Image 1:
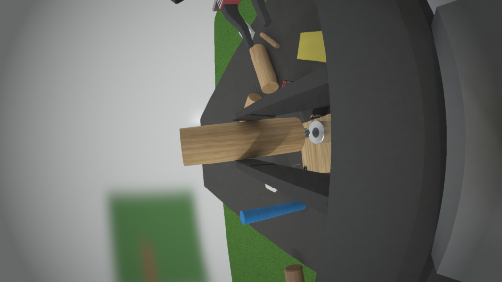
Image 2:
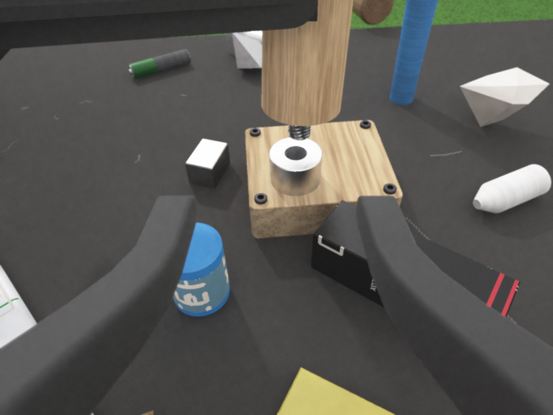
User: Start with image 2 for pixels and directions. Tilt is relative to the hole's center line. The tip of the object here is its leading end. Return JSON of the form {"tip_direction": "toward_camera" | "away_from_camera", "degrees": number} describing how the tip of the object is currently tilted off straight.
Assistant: {"tip_direction": "toward_camera", "degrees": 4}
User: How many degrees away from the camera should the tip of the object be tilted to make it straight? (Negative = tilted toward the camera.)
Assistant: 4°
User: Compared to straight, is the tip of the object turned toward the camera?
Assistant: Yes
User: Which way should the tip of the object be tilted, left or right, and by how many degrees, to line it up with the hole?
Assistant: Right, 2 degrees
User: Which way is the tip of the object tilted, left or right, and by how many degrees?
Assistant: Left, 2 degrees
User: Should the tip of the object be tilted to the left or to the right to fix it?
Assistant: The tip should be tilted to the right.
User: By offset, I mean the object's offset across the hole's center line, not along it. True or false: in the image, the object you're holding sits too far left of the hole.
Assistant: False
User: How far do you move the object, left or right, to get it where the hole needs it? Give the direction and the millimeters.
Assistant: 1.4 mm left
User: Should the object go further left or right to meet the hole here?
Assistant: left
